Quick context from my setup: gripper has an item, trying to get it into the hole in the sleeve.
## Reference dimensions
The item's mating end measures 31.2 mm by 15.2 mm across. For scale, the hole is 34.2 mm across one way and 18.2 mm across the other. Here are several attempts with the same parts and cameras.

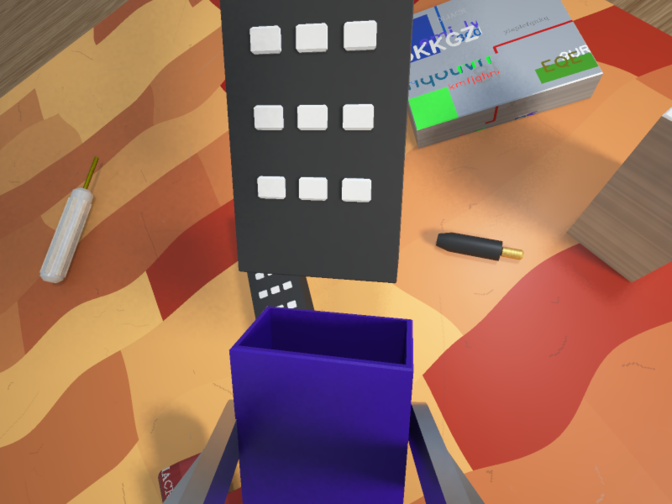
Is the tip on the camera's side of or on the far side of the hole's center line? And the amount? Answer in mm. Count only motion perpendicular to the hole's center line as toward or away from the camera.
Far side, 1 mm
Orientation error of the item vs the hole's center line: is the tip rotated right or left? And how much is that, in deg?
0°

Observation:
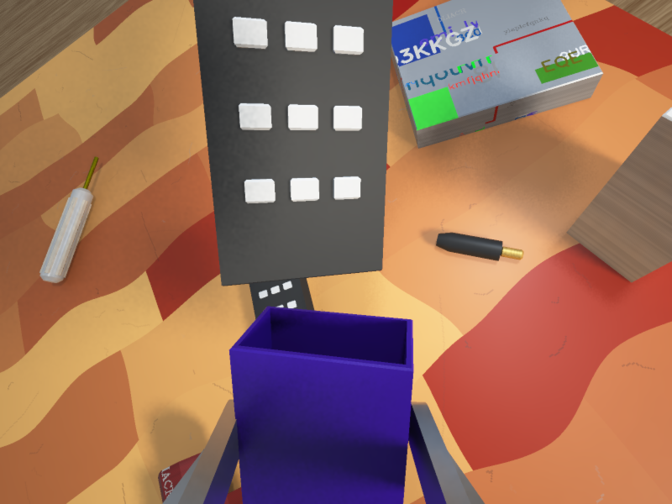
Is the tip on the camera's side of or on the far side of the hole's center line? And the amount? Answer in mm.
Far side, 1 mm
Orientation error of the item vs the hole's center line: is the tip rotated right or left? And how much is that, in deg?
0°
